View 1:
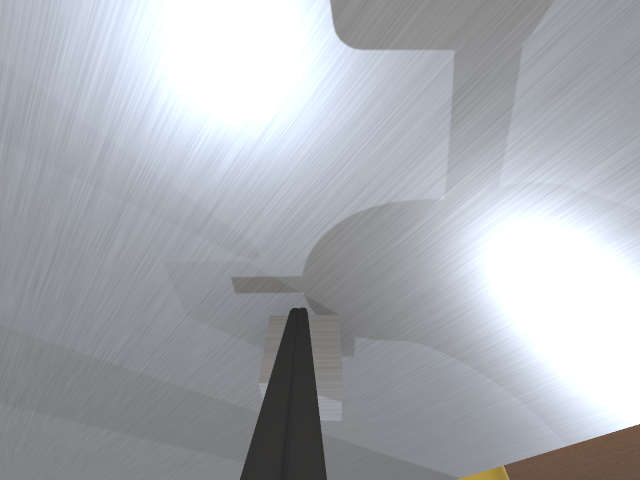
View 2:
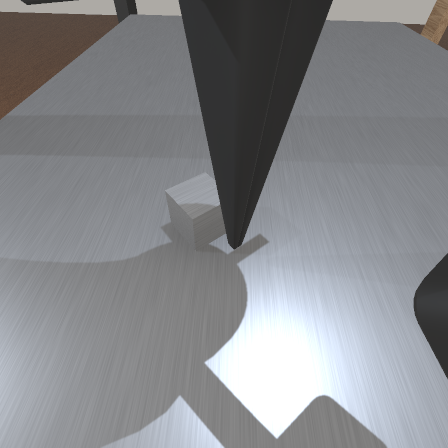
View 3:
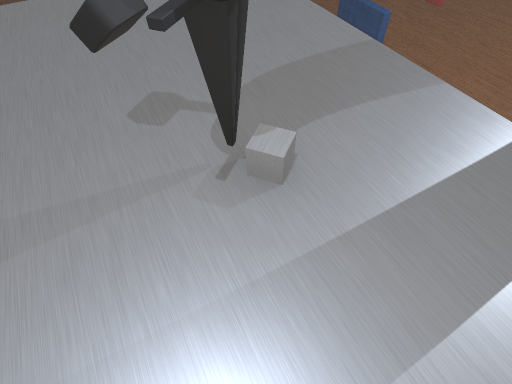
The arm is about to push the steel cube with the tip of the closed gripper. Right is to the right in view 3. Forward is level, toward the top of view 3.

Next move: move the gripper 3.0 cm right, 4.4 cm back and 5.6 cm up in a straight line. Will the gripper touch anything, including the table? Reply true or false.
false
